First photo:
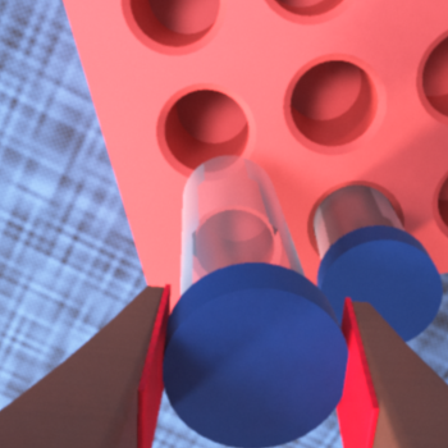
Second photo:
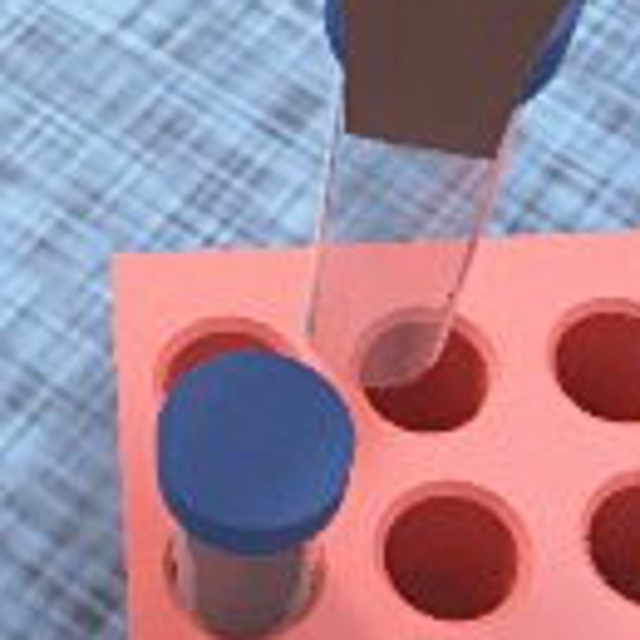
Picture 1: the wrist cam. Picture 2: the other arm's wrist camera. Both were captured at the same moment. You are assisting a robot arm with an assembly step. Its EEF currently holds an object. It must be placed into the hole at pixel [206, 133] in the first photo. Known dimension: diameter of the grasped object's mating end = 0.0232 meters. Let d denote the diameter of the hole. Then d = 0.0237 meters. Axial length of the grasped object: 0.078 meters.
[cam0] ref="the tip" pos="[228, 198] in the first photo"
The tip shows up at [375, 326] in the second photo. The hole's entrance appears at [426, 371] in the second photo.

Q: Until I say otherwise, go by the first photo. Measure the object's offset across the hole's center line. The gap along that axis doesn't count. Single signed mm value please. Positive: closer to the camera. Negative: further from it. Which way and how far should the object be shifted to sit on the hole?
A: 10
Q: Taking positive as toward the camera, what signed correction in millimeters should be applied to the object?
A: +10 mm
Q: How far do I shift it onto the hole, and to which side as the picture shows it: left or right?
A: 9 mm to the left
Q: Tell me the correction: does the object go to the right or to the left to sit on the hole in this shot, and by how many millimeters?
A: To the left, 9 millimeters
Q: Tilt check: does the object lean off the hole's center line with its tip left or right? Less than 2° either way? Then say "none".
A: left
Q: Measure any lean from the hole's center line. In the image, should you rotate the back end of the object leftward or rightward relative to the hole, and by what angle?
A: Leftward, 5°
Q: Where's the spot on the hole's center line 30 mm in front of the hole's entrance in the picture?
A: [197, 164]
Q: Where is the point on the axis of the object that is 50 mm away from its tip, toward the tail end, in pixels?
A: [243, 287]
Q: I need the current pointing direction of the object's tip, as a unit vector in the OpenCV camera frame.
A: [-0.04, -0.37, 0.93]
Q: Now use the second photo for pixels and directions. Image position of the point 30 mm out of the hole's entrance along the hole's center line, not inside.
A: [457, 268]
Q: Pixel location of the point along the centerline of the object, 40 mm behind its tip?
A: [410, 176]
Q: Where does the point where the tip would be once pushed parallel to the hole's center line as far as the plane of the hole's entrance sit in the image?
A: [359, 396]
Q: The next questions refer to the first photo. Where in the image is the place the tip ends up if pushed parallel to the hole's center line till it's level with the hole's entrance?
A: [231, 173]
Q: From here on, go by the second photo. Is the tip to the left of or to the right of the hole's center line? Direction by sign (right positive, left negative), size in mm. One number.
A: -10
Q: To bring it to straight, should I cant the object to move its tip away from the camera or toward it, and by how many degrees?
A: Tip toward the camera, 5°
